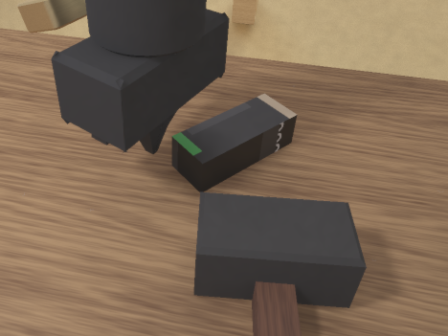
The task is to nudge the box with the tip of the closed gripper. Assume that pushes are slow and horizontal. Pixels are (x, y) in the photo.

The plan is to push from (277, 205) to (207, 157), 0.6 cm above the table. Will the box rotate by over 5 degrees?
Yes.
